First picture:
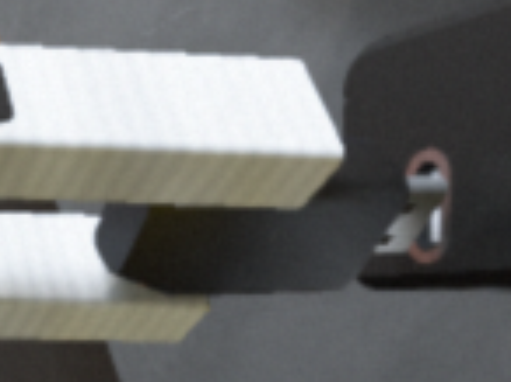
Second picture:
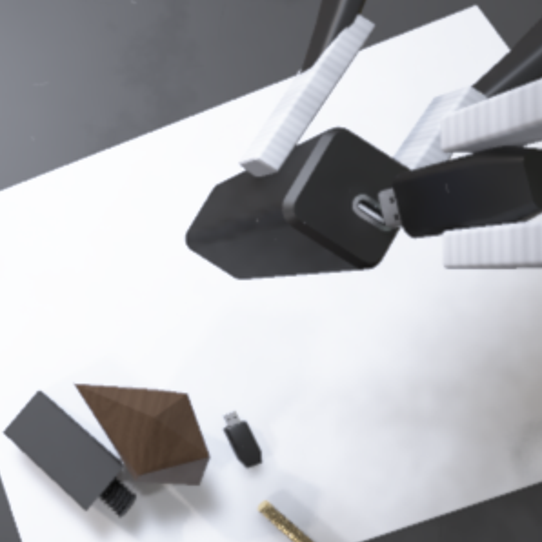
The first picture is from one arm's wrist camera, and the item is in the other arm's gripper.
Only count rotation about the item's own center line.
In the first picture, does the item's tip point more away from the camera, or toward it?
away
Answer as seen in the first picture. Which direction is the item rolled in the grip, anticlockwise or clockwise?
anticlockwise
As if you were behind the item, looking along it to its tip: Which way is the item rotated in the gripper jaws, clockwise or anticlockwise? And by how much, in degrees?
anticlockwise, 13 degrees
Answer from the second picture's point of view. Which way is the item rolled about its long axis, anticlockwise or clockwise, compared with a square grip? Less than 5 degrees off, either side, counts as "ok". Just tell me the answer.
anticlockwise
